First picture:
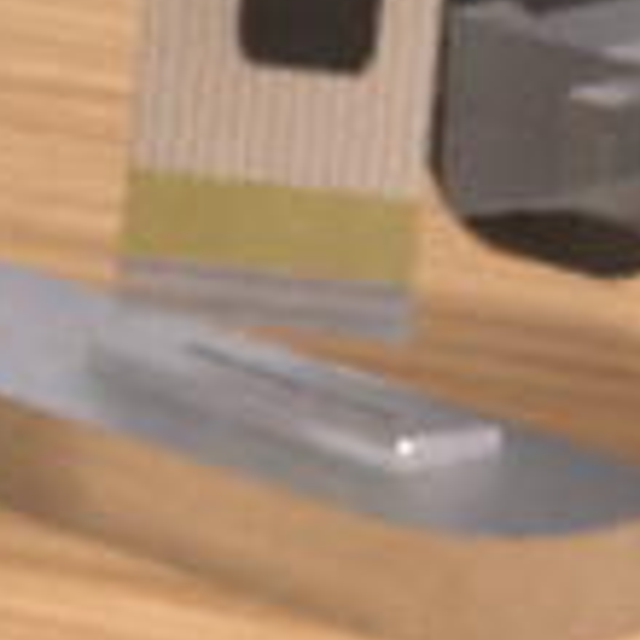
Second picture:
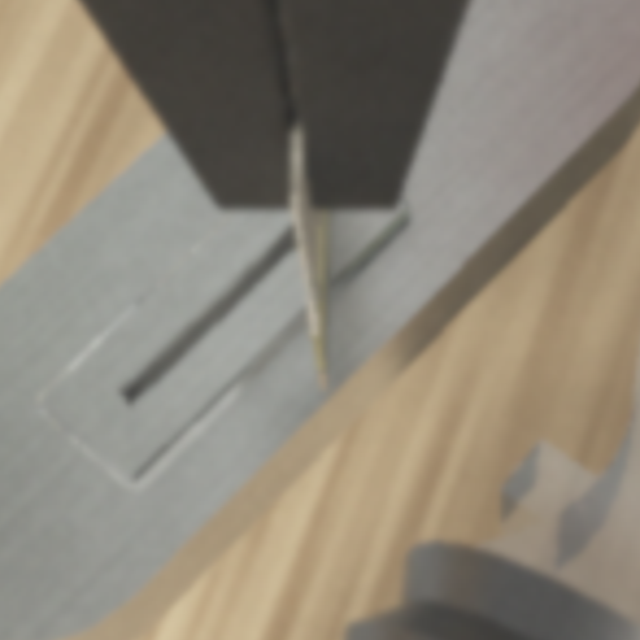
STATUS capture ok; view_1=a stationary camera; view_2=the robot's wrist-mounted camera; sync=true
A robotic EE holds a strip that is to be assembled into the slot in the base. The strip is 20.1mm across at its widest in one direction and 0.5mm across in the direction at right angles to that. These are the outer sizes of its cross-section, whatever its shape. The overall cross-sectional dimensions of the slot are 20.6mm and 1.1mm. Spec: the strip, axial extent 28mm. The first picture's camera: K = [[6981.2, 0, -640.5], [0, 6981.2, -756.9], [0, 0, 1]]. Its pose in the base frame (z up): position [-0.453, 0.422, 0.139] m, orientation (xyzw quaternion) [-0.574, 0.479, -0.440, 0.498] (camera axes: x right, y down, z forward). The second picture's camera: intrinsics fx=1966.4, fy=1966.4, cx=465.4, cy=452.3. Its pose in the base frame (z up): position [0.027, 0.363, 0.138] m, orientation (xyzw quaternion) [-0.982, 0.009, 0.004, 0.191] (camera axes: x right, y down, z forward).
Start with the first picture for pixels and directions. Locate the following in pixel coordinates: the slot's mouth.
(290, 380)
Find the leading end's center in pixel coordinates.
(260, 325)
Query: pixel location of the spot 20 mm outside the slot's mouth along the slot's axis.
(303, 89)
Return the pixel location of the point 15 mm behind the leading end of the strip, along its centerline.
(280, 110)
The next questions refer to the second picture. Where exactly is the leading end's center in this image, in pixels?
(327, 260)
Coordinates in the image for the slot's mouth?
(227, 300)
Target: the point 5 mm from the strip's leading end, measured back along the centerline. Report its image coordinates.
(323, 230)
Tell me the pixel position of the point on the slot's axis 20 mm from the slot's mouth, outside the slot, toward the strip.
(187, 158)
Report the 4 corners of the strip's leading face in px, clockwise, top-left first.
(327, 140), (334, 140), (328, 386), (320, 386)
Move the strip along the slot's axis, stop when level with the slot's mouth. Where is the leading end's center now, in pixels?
(329, 270)
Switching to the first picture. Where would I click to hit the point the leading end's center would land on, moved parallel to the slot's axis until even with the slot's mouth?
(259, 348)
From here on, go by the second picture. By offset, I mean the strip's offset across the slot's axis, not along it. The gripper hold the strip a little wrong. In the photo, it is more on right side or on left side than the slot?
Right side
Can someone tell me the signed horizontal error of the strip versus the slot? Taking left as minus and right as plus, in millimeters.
+8 mm
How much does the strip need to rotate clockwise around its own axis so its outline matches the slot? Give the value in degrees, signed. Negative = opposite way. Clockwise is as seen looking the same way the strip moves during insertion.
+41
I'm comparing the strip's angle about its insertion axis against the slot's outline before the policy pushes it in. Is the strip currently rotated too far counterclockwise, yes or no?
Yes.
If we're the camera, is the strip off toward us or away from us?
away from us
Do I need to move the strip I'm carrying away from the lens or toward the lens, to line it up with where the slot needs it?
I need to move it toward the lens.
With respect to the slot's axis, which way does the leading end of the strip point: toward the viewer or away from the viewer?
away
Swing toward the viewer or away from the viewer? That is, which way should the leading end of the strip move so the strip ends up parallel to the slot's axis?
toward
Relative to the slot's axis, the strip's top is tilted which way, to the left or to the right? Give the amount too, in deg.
right, 1 degree
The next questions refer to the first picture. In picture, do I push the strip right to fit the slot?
Yes
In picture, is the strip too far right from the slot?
No
